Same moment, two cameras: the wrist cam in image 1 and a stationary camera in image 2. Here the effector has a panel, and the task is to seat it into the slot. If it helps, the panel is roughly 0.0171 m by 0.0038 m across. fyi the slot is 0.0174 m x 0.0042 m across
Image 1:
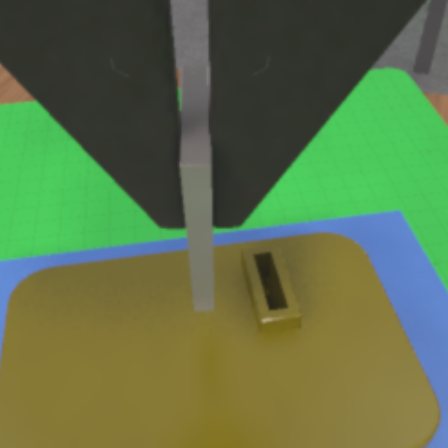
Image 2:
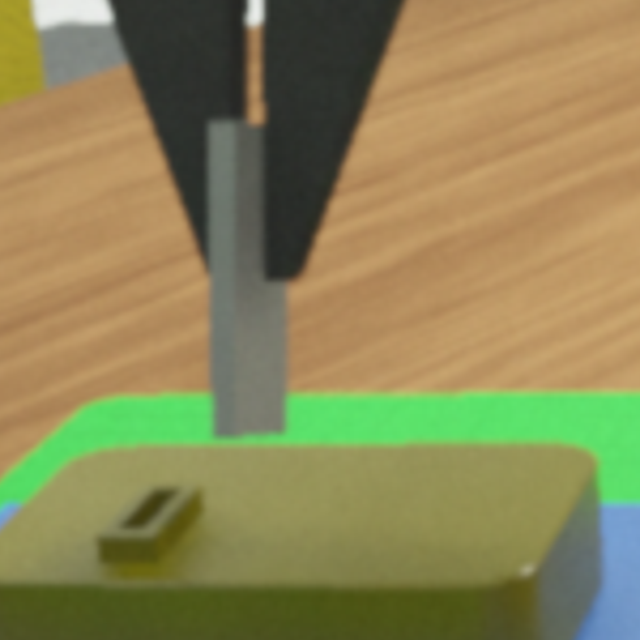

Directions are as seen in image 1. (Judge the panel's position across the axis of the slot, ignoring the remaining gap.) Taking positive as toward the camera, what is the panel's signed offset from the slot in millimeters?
+7 mm

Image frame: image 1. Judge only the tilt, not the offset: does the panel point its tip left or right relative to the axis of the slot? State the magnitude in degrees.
Left, 2°

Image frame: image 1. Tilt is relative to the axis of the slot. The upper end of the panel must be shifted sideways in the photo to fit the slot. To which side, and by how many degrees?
Left, 2°

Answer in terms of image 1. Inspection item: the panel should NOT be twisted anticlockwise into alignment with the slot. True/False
False

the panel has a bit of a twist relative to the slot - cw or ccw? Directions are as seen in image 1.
cw

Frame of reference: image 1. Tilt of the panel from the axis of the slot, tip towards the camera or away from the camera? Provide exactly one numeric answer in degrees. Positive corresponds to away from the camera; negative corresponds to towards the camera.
+16

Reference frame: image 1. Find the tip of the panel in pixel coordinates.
(203, 272)

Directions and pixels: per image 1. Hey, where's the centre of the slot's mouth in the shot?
(270, 279)

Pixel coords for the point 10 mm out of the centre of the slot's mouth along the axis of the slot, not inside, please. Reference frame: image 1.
(271, 245)

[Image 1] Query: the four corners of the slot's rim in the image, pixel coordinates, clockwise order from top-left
(252, 254), (270, 251), (288, 308), (269, 310)

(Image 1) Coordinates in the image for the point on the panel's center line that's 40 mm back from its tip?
(196, 126)

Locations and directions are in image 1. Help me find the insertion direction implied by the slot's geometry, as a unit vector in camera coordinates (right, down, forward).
[0.02, 0.66, 0.75]

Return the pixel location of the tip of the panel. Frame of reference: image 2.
(249, 436)

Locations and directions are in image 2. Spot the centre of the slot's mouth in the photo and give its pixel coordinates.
(149, 508)

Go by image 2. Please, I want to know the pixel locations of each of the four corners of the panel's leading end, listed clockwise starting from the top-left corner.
(210, 438), (262, 434), (286, 434), (235, 439)

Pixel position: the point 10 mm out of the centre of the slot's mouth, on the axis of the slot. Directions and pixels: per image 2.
(141, 441)

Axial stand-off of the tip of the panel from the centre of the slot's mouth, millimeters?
9 mm

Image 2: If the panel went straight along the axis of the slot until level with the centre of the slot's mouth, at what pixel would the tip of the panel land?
(255, 498)

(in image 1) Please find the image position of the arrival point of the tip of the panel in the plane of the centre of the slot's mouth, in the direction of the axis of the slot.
(206, 303)
